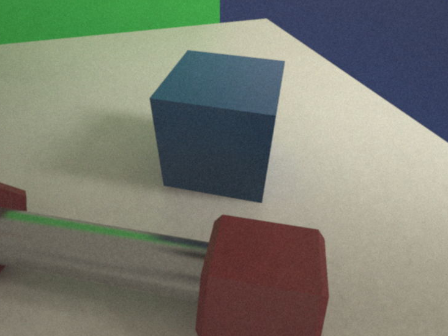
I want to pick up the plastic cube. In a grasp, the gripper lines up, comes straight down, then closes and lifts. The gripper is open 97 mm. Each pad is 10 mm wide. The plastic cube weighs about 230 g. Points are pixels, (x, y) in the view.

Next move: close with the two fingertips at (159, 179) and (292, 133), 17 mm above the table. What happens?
It slips out as the fingers close.
